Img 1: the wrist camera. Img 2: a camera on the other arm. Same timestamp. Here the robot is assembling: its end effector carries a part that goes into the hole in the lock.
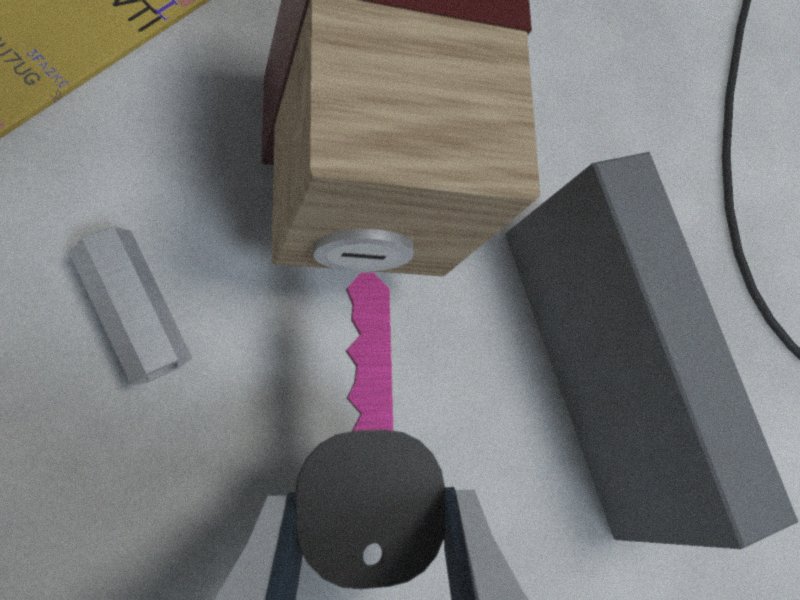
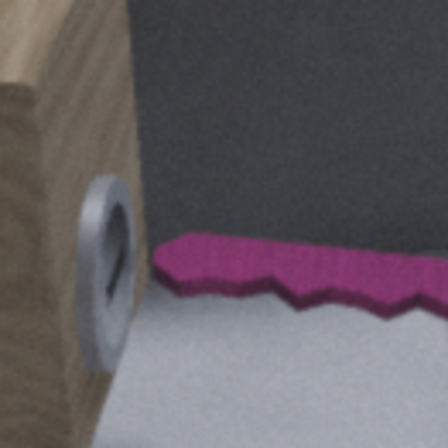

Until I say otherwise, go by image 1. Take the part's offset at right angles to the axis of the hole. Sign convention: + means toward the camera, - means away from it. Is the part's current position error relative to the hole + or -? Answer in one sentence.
The error is +.

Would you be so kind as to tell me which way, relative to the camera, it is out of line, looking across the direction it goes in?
Toward the camera

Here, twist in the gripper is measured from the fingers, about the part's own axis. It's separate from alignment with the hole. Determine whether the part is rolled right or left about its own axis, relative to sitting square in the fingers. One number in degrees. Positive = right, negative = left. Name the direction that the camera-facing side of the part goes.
13

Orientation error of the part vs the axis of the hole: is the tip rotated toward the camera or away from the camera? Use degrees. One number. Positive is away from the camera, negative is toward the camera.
-4
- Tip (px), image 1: [366, 273]
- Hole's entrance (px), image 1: [363, 256]
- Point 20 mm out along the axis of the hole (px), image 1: [364, 356]
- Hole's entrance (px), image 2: [115, 275]
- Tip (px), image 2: [155, 263]
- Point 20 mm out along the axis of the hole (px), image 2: [313, 286]
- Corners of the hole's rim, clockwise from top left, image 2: [123, 241], [125, 261], [107, 309], [105, 288]
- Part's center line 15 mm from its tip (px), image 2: [304, 279]
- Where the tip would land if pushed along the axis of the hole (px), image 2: [114, 260]
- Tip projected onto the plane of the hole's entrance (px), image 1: [366, 253]

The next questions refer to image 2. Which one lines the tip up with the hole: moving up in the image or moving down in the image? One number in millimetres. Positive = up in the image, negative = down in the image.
-1.4
